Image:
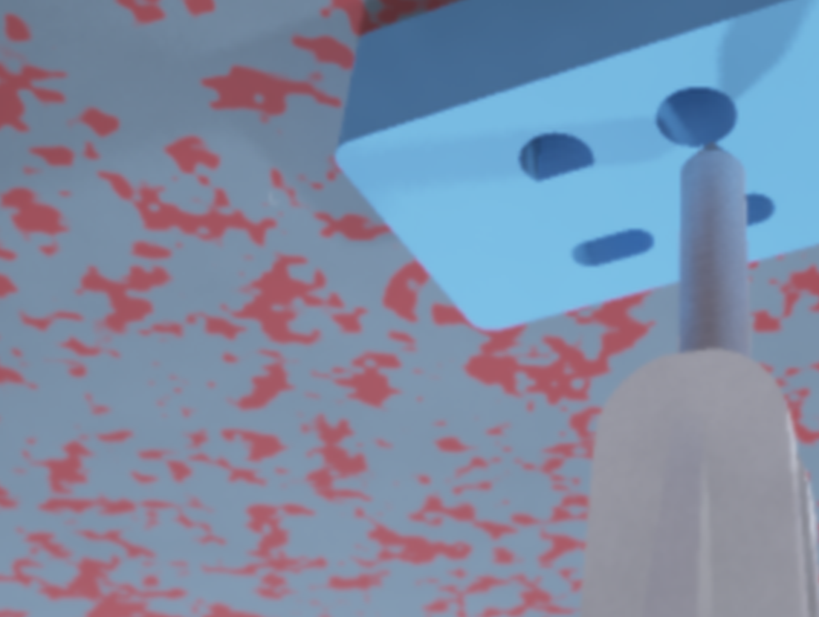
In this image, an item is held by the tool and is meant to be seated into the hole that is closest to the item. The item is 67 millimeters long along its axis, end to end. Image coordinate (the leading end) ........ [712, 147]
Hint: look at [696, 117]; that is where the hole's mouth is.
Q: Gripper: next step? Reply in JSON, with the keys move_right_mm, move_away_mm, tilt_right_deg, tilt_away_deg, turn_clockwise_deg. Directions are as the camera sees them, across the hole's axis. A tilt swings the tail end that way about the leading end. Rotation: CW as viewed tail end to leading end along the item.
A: {"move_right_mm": -1.6, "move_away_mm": -2.5, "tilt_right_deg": 3, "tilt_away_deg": 2, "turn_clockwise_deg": 0}
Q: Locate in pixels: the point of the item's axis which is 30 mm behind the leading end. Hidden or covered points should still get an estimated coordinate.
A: [714, 335]
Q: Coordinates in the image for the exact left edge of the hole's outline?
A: [655, 121]
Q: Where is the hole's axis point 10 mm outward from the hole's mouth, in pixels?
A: [701, 174]
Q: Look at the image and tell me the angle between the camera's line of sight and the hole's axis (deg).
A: 43°
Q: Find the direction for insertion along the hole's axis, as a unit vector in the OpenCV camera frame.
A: [-0.04, -0.78, 0.63]
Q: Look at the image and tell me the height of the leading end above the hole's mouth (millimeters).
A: 3.0 mm
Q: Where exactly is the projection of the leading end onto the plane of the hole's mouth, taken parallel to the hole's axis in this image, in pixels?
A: [710, 131]
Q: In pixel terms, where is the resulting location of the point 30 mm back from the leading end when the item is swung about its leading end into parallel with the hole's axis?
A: [729, 339]
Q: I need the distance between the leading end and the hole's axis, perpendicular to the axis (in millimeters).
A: 3.0 mm
